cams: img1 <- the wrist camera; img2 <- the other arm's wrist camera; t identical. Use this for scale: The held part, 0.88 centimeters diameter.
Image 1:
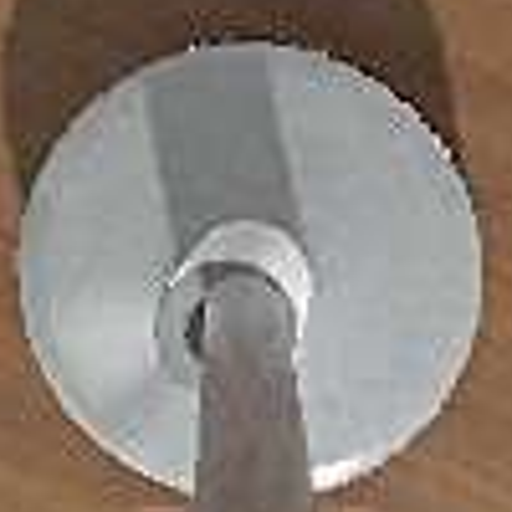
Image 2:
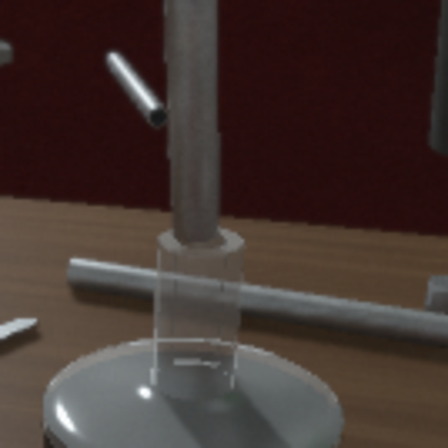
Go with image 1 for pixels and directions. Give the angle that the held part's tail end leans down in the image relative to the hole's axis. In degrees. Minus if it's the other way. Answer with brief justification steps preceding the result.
Tip at (244, 312)
50 mm back along its center line: (250, 421)
If it were straight, that would be at (201, 425)
The difference has a component of 4.4 px up in the image
At about 11.56 px/mm, that's 4.4 / 11.56 = 0.4 mm
Its tail end leans asin(0.4 / 50) = 0° that way
So: 0

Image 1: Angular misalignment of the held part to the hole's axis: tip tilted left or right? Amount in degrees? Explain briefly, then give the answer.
Tip at (244, 312)
50 mm back along its center line: (250, 421)
If it were straight, that would be at (201, 425)
The difference has a component of 49.0 px right
At about 11.86 px/mm, that's 49.0 / 11.86 = 4.1 mm
Its tail end leans asin(4.1 / 50) = 5° that way, so its tip points left
So: Left, 5 degrees

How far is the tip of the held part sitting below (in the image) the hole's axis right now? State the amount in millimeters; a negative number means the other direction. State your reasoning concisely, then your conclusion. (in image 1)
Tip at (244, 312), hole at (227, 332)
Gap along the axis ≈ 2.5 mm
Pushed straight in, it lands at (245, 307)
Its miss has a component of 24.7 px up in the image
Scale that way ≈ 8.7 px/mm
Offset = 24.7 / 8.7 = 2.8 mm
So: -2.8
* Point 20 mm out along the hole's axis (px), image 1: (211, 372)
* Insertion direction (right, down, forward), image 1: [0.04, -0.16, 0.99]
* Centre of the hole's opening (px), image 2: (201, 239)
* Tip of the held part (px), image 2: (195, 233)
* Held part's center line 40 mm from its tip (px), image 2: (190, 15)
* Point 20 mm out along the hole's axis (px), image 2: (208, 137)
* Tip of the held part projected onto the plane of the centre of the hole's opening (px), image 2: (195, 245)
